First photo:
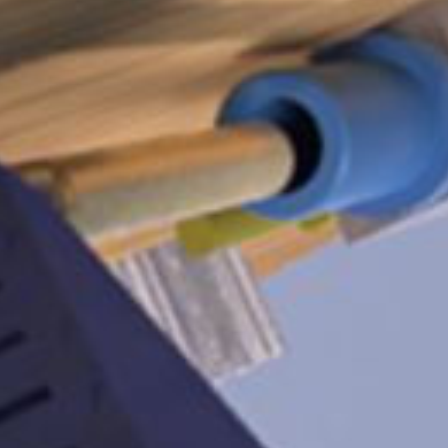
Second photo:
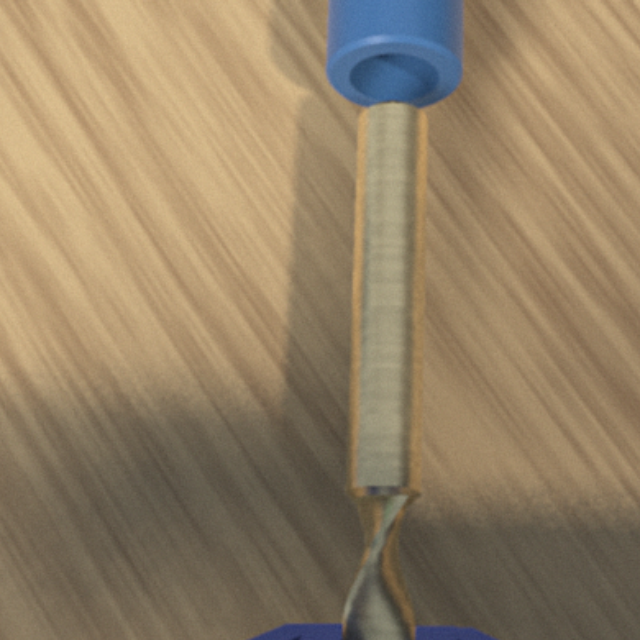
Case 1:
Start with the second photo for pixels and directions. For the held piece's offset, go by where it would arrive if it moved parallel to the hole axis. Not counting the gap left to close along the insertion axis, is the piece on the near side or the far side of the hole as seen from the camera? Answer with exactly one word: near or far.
near

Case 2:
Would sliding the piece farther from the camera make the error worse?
No

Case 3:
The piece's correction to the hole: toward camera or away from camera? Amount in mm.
Away from camera, 1 mm.
